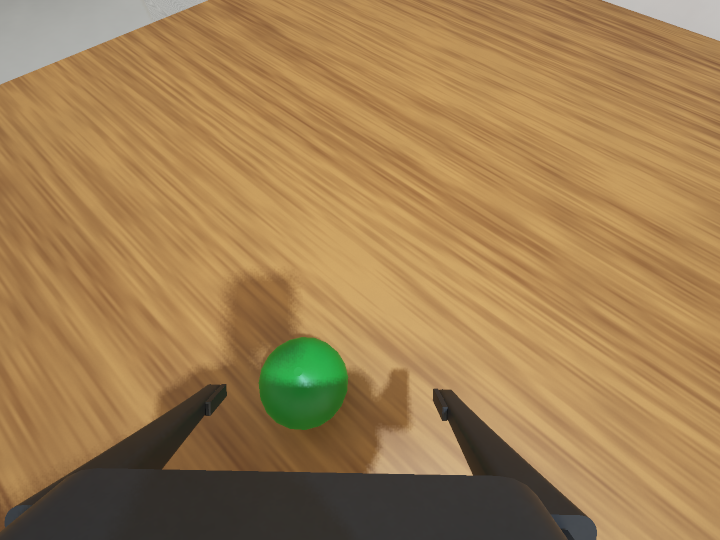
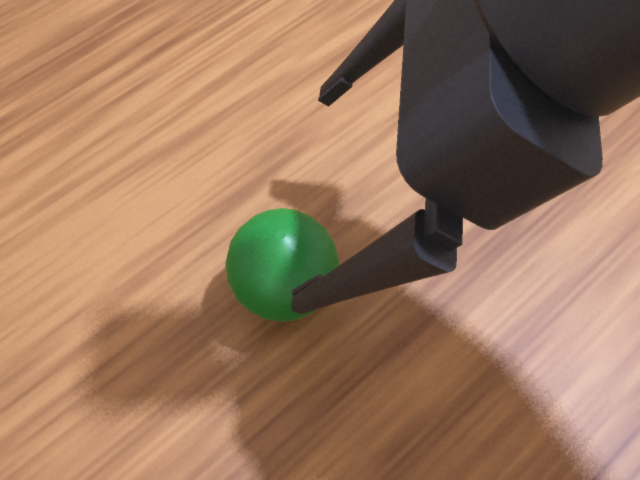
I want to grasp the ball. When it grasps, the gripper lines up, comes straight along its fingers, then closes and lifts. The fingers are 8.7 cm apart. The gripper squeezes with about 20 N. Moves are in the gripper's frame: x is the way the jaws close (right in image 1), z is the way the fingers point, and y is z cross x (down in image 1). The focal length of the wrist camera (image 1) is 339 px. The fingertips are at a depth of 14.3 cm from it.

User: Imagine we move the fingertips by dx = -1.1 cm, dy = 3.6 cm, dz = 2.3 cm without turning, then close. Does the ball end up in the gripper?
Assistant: No.

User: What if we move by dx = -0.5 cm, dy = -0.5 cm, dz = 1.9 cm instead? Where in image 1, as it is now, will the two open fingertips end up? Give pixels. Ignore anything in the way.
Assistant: (231, 362) and (412, 366)

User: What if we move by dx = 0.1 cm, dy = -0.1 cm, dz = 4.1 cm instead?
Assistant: (258, 354) and (418, 358)
